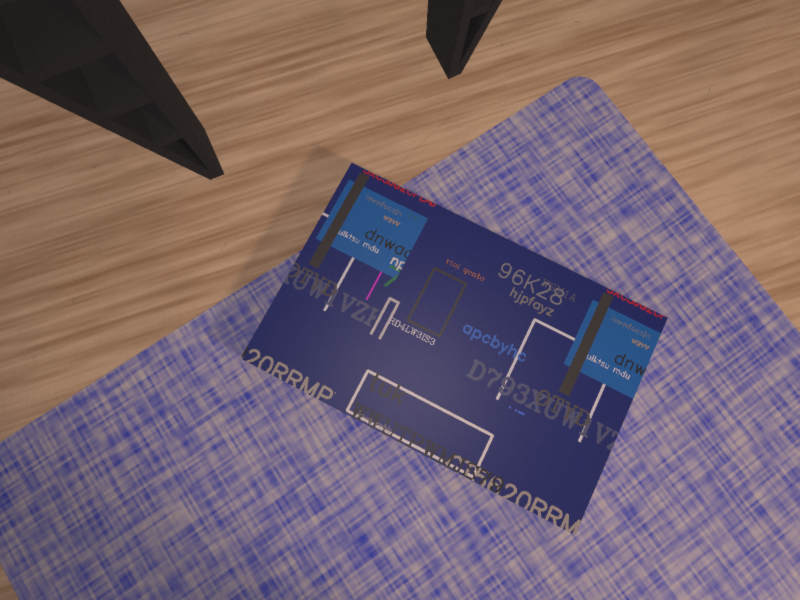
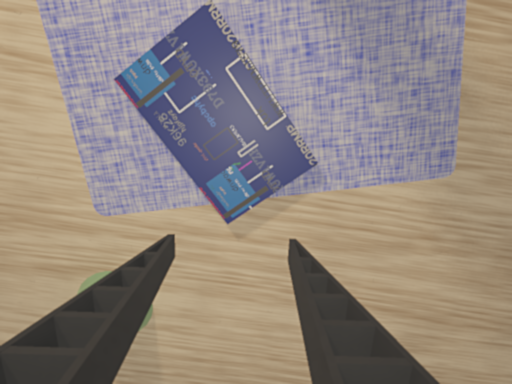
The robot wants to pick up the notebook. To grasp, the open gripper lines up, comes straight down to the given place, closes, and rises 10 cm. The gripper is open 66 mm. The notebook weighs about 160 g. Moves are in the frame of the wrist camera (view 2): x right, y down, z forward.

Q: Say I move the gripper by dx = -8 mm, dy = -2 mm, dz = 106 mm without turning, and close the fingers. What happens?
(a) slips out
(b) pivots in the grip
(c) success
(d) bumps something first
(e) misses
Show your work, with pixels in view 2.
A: Open fingertips: (197, 222) and (267, 225)
Their height above the table: 6 mm
Way in: clear.
The fingers overlap it by 7 mm from their tips.
They meet a corner or a slope.
That's too steep for friction to hold.
Answer: a
